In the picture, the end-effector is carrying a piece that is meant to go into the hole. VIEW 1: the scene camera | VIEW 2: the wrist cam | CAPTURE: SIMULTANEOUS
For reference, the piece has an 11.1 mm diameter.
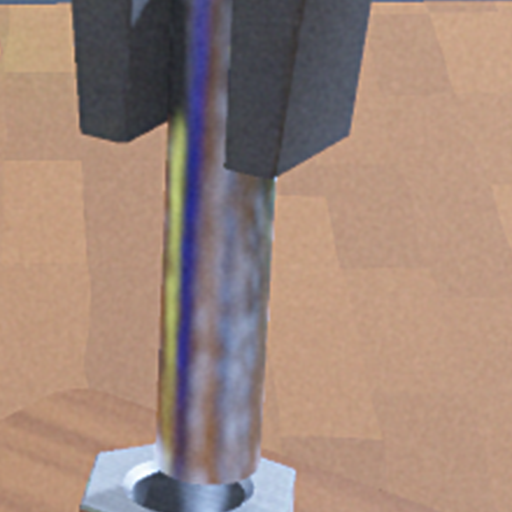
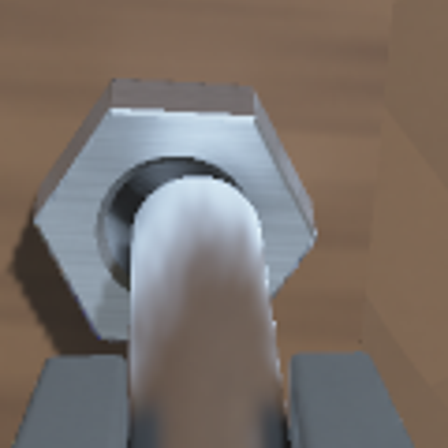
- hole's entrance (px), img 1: [188, 486]
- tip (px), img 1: [207, 460]
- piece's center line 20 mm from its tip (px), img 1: [215, 287]
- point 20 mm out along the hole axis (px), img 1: [195, 314]
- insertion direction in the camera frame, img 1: [0.03, 0.87, 0.49]
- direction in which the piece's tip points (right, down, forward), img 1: [0.03, 0.86, 0.50]
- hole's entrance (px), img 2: [175, 231]
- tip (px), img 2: [196, 237]
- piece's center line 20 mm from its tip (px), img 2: [201, 331]
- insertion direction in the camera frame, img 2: [0.00, -0.30, 0.95]
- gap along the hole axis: 3.3 mm
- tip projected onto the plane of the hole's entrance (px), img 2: [196, 224]
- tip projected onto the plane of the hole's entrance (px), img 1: [206, 488]
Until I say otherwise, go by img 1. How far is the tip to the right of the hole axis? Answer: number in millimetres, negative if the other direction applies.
1.9
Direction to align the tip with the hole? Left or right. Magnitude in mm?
1.9 mm left
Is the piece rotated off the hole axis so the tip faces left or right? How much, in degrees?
0.2° left
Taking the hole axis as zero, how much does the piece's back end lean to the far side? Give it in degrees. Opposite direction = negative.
-0.7
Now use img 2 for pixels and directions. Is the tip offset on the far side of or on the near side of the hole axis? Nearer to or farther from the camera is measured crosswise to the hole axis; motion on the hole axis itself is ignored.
near side
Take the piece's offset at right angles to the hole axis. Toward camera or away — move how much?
0.7 mm away from the camera.
